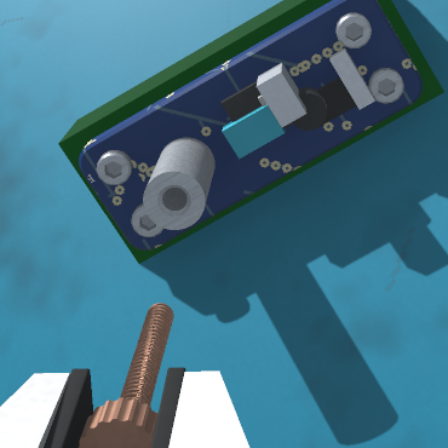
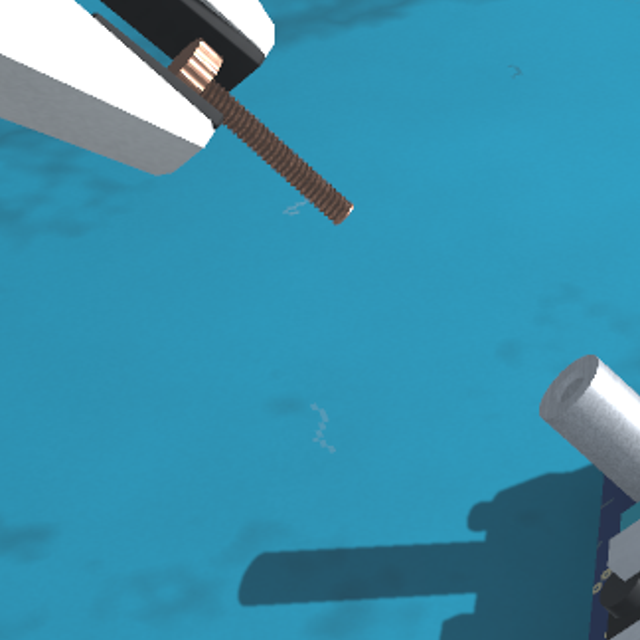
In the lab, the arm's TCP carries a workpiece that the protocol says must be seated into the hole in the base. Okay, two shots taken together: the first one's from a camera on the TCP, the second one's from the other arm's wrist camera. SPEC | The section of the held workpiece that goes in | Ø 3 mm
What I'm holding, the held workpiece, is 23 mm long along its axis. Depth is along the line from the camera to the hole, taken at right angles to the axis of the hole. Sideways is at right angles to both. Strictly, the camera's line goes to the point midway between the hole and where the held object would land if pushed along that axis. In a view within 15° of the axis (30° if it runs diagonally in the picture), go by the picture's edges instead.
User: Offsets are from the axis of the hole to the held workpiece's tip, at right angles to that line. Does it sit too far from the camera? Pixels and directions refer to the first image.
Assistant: No.
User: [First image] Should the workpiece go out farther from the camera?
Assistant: Yes
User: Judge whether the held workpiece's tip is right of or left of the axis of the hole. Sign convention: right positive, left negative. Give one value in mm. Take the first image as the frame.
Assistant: +2.8
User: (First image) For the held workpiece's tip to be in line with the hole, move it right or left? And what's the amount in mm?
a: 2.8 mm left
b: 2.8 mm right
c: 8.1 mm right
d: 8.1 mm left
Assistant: a
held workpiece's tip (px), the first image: (160, 314)
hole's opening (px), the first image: (174, 200)
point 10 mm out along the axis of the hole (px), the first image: (164, 229)
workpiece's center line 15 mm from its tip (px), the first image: (136, 396)
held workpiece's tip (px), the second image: (344, 215)
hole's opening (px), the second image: (568, 386)
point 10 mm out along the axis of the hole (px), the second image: (505, 329)
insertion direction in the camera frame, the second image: [0.71, 0.61, 0.37]
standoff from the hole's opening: 32.5 mm
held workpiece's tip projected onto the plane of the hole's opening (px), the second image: (558, 407)
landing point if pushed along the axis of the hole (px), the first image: (194, 199)
